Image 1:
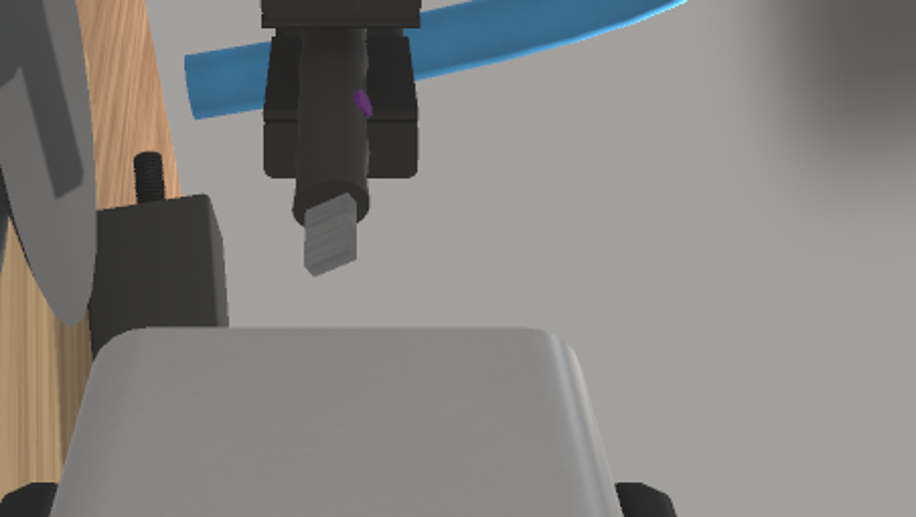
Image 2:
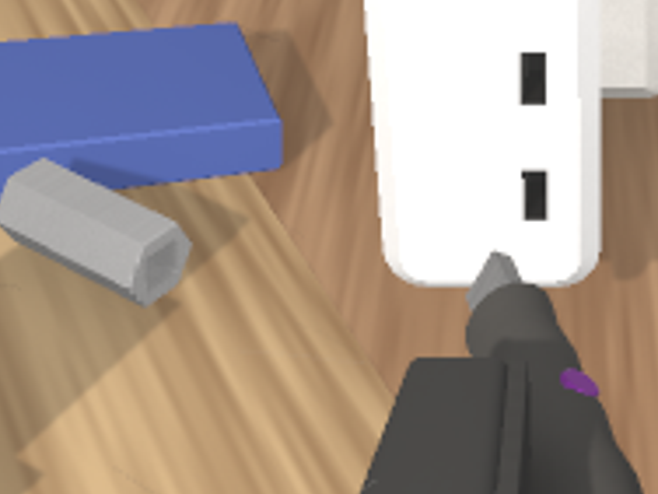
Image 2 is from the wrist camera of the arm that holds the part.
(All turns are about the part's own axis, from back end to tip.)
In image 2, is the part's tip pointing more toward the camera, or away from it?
away
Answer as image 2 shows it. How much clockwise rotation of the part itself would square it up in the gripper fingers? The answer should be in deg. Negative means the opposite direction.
-31
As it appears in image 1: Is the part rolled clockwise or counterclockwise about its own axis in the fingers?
counterclockwise
